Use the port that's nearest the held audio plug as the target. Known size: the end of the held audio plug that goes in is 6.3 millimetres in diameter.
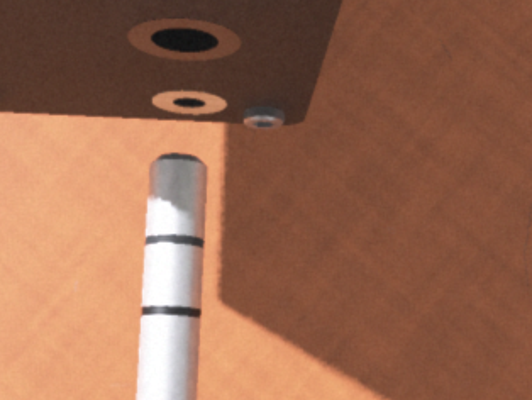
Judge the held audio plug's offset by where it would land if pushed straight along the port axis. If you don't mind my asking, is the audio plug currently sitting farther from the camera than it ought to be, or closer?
farther
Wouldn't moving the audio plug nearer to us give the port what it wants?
Yes
